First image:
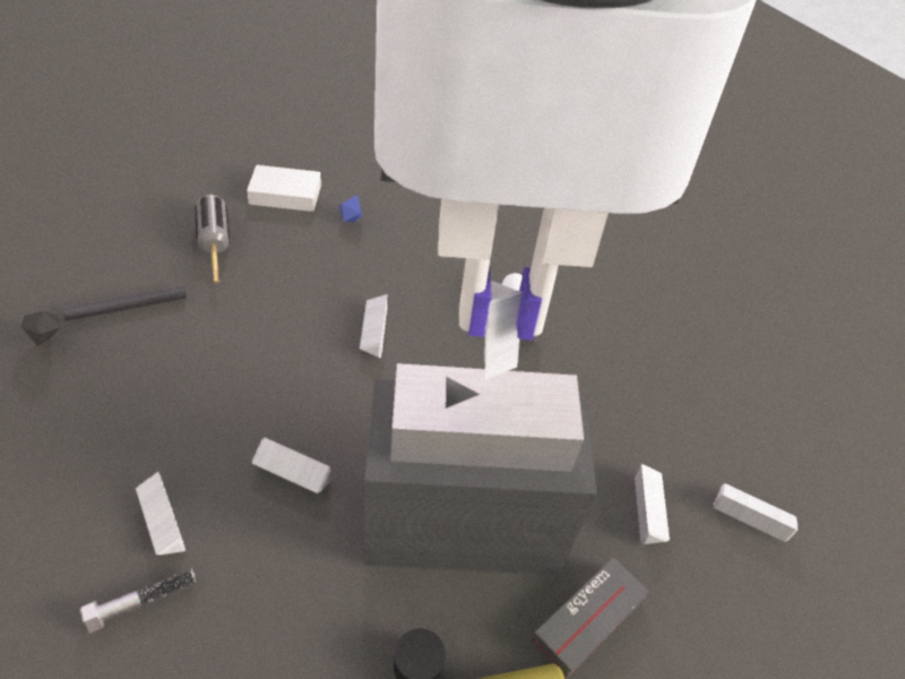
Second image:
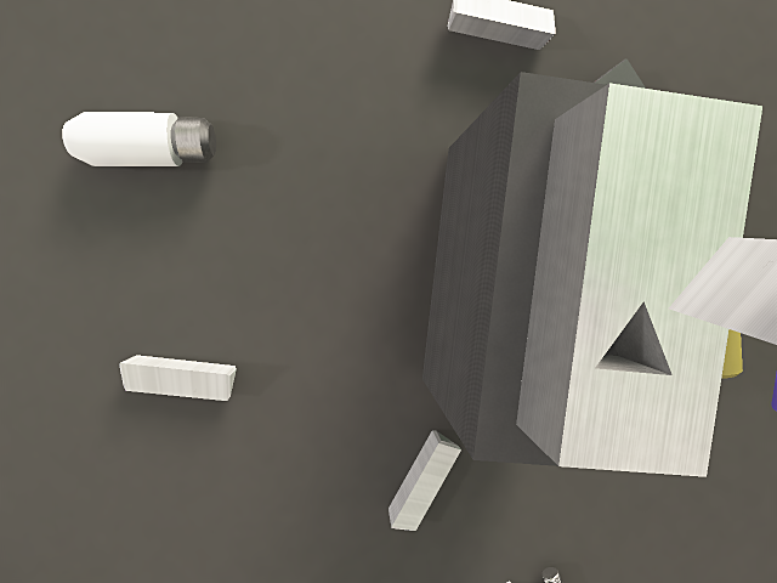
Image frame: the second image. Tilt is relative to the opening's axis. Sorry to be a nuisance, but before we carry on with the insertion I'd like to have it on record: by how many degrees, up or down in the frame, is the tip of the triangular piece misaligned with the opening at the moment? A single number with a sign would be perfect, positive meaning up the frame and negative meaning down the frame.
+6°

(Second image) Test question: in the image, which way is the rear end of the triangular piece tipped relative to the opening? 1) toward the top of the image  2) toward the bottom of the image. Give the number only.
2

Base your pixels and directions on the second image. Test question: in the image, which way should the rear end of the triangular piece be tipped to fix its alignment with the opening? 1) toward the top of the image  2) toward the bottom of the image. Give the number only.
1

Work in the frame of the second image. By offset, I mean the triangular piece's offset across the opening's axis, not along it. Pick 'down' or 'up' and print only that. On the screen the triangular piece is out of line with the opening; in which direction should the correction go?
down

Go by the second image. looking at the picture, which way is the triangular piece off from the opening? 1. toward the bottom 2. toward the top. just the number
2

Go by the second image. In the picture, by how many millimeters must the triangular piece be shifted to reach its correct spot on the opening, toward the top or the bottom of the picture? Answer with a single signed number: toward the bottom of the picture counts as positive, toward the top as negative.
+14.3 mm

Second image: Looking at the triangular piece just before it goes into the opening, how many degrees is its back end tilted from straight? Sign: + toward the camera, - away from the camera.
+6°
